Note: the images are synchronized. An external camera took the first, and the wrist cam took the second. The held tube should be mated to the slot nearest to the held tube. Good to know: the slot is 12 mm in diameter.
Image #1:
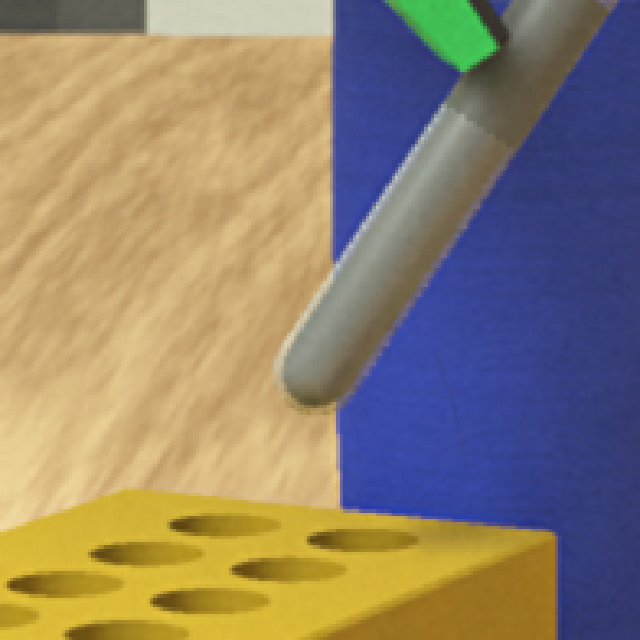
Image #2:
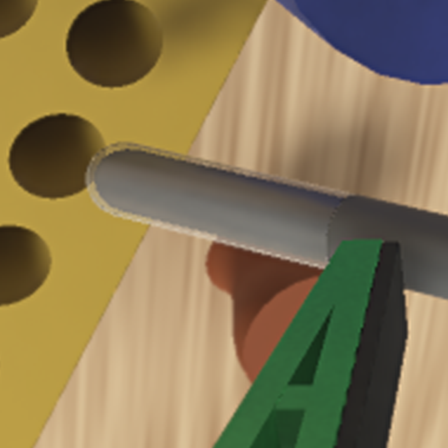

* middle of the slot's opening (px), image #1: (288, 569)
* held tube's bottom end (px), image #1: (293, 408)
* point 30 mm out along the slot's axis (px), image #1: (288, 276)
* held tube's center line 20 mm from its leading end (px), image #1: (402, 244)
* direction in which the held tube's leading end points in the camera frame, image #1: [-0.55, 0.83, 0.08]
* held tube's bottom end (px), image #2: (96, 172)
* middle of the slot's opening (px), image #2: (58, 156)
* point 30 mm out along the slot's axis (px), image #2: (132, 269)
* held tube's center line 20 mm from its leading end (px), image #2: (239, 207)
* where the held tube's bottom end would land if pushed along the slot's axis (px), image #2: (59, 119)
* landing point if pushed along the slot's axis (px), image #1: (293, 558)

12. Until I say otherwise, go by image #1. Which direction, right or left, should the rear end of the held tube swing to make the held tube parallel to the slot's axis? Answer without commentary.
left

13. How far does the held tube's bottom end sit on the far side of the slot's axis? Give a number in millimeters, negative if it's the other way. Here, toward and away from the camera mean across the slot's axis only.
5.2

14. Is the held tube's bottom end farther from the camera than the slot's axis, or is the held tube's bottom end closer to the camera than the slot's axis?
farther

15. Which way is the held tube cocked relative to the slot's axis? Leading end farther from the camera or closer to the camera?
closer

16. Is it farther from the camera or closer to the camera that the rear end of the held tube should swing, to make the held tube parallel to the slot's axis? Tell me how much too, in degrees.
6.2 deg closer

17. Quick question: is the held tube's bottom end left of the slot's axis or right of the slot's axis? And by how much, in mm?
0.4 mm right

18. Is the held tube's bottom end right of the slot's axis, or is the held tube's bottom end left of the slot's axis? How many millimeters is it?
0.4 mm right
